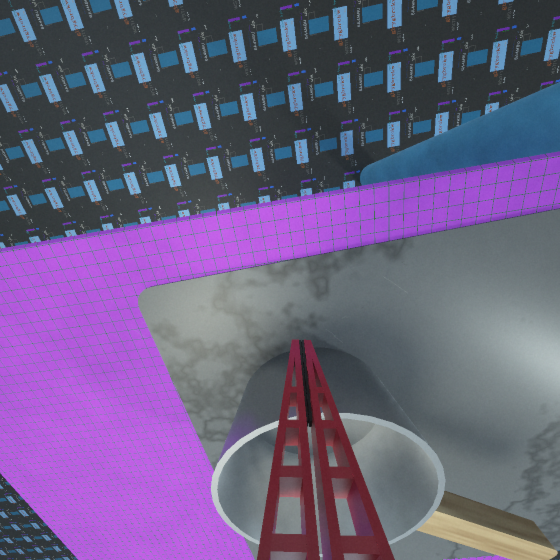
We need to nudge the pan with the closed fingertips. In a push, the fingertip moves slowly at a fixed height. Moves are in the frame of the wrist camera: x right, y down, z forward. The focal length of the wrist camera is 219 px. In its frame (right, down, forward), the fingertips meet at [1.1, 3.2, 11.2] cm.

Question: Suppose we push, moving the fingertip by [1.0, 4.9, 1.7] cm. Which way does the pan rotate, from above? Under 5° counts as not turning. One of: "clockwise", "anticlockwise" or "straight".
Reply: straight

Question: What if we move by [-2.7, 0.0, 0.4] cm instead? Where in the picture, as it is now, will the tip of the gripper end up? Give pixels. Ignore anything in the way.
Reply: [249, 340]

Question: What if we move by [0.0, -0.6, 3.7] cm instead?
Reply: [295, 317]

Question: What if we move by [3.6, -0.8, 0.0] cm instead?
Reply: [370, 326]

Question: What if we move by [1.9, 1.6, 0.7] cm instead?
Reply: [334, 368]
